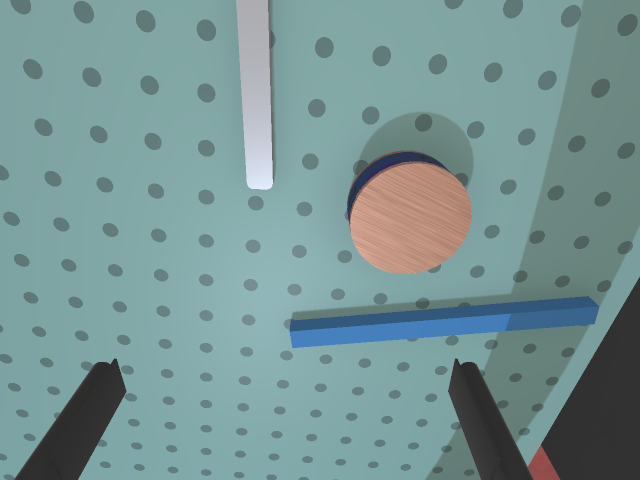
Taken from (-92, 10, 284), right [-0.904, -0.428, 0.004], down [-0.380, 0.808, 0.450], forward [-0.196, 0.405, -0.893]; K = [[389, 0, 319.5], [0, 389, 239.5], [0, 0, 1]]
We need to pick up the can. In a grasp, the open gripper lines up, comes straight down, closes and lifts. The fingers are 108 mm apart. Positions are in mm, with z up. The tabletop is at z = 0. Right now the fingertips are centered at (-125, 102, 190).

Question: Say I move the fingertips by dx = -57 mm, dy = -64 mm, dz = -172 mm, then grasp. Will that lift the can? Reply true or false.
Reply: false

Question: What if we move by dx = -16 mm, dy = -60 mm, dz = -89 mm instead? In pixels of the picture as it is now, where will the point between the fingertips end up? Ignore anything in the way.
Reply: (380, 160)

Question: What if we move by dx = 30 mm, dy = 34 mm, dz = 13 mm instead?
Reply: (153, 449)
